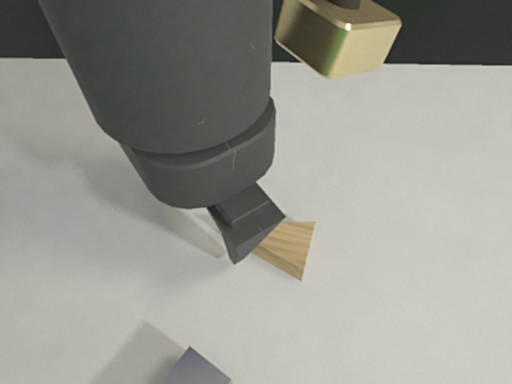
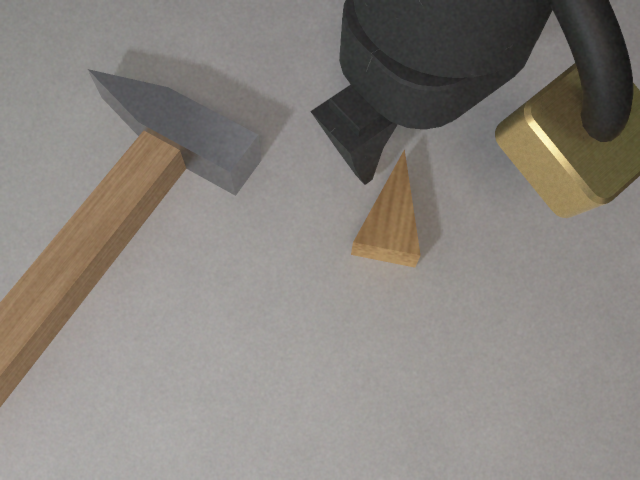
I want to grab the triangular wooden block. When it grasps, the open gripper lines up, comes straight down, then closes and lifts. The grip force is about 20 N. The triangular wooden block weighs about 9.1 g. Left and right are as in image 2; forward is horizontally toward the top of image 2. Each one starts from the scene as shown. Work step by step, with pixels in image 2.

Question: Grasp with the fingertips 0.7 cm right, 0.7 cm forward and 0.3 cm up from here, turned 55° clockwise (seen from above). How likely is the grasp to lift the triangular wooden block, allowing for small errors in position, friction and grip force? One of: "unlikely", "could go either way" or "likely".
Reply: Open fingertips: [369, 119] and [473, 146]
Their height above the table: 1.2 cm
Way in: clear.
Between the pads: nothing. They close 1.2 cm to the side of it.
Answer: unlikely

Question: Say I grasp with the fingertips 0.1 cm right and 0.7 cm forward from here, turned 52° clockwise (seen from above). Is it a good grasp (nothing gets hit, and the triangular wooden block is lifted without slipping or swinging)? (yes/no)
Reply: Open fingertips: [357, 124] and [461, 146]
Their height above the table: 0.9 cm
Way in: clear.
Between the pads: nothing. They close 1.0 cm to the side of it.
Answer: no
